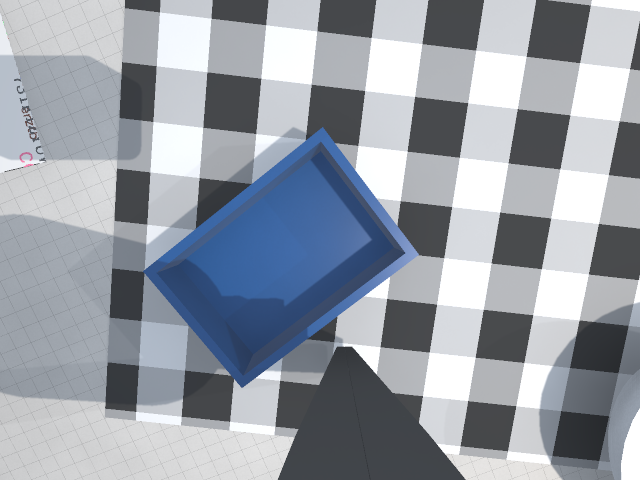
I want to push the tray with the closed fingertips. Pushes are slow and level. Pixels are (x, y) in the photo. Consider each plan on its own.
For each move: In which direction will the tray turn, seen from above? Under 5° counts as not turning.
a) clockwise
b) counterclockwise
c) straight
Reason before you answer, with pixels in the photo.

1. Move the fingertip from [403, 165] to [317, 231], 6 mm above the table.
Center of mass: [284, 257]
The line of the push goes through the center of mass.
That leaves almost no lever to turn it.
Answer: c

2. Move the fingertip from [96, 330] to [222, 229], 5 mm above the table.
Center of mass: [284, 257]
Looking along the push, its line passes 28 mm left of the center of mass.
Pushing on the left turns it clockwise.
Answer: a

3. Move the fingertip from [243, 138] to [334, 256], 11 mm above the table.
Center of mass: [284, 257]
Looking along the push, its line passes 19 mm left of the center of mass.
Pushing on the left turns it clockwise.
Answer: a
